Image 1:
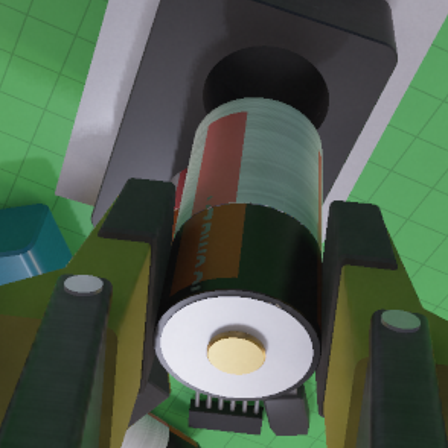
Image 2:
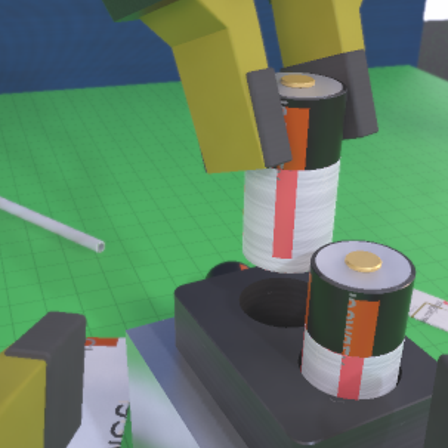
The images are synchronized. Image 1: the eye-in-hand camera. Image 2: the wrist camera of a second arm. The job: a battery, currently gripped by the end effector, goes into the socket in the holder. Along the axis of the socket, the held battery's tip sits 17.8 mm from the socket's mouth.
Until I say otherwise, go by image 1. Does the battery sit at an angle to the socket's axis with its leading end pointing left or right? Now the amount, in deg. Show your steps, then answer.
Leading end at [257, 149]
50 mm back along its center line: [236, 349]
If it were straight, that would be at [236, 350]
The difference has a component of 0.2 px right
At about 6.54 px/mm, that's 0.2 / 6.54 = 0.0 mm
Its back end leans asin(0.0 / 50) = 0° that way
Answer: 0 degrees
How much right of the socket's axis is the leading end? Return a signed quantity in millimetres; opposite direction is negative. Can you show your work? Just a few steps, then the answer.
Leading end at [257, 149], socket at [265, 100]
Gap along the axis ≈ 17.8 mm
Pushed straight in, it lands at [262, 99]
Its miss has a component of 2.7 px left
Scale that way ≈ 4.55 px/mm
Offset = 2.7 / 4.55 = 0.6 mm
Answer: -0.6
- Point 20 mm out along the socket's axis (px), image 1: [259, 156]
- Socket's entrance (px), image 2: [284, 301]
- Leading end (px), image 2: [286, 251]
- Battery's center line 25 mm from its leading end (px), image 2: [291, 173]
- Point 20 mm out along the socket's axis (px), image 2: [288, 244]
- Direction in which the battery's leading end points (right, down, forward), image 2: [-0.04, 0.88, 0.48]
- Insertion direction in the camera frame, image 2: [-0.04, 0.88, 0.48]
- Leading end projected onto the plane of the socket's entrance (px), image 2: [282, 301]
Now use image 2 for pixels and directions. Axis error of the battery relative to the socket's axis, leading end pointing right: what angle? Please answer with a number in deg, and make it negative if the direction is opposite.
0
